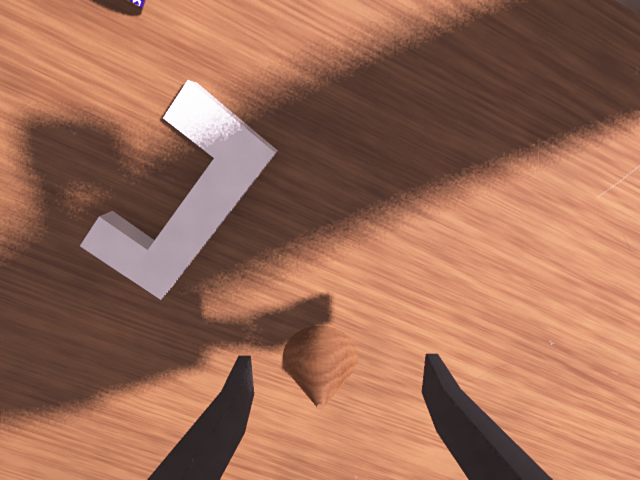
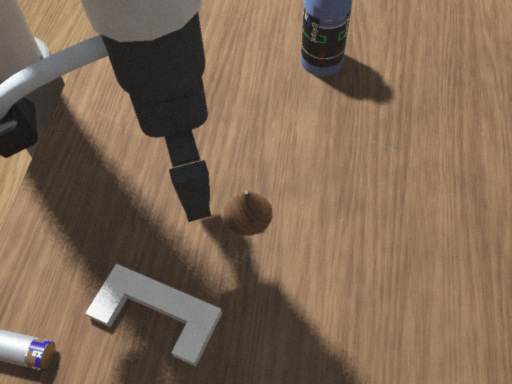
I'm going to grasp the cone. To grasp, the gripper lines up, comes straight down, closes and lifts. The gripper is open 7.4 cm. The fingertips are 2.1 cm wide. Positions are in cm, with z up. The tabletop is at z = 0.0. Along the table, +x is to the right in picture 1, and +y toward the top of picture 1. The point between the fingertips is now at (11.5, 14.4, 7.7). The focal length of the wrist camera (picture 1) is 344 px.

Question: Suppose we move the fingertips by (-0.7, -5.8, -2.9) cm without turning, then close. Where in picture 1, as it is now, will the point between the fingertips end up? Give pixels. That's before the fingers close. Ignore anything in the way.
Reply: (320, 422)

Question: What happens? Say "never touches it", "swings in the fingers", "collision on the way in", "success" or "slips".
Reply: never touches it

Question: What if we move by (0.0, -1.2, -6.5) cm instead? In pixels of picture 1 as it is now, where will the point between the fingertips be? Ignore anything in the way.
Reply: (332, 317)

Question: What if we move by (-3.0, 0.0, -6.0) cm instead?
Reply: (282, 305)

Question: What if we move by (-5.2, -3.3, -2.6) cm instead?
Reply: (238, 390)

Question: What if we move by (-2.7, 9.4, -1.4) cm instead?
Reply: (269, 147)
